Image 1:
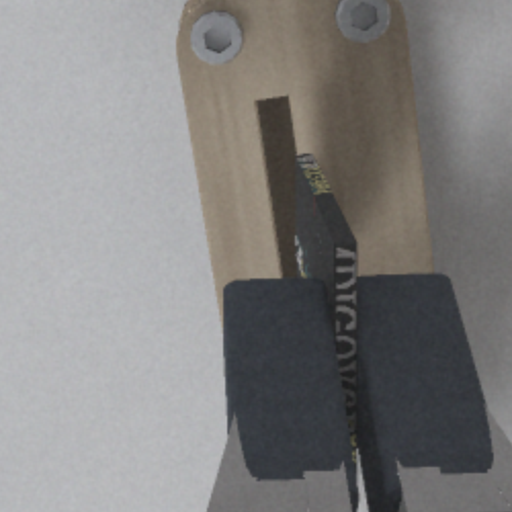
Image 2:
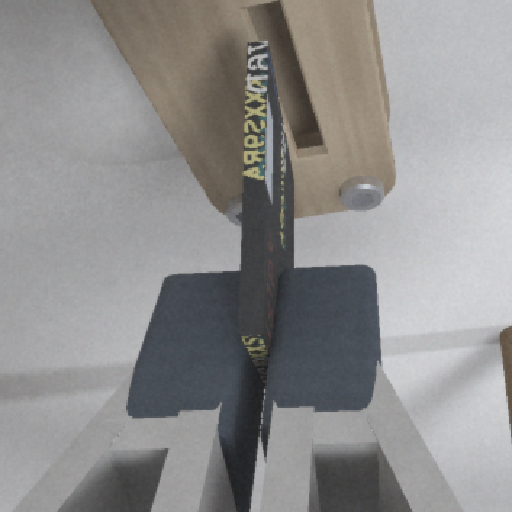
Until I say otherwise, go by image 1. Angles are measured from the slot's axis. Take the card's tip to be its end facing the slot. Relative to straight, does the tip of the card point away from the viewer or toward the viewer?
away

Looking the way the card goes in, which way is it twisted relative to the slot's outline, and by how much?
Clockwise, 7°

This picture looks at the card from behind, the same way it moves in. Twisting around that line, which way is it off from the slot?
Clockwise.

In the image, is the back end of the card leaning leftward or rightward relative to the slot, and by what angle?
Rightward, 2°

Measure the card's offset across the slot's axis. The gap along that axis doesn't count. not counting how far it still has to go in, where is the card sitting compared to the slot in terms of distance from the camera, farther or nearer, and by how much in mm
farther, 4 mm

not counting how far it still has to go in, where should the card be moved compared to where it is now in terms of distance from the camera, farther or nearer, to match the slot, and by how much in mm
nearer, 4 mm
